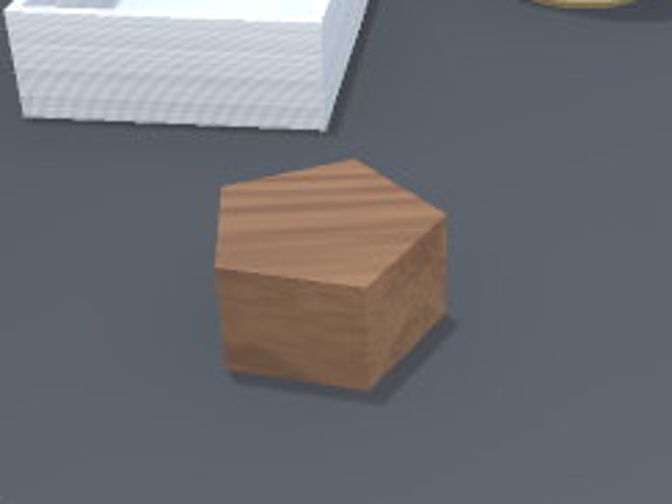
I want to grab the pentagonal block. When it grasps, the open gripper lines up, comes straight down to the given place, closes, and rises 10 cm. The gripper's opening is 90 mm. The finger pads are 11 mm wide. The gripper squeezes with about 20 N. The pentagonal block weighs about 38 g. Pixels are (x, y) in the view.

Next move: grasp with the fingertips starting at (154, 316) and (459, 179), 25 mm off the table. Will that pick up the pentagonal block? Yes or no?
Yes
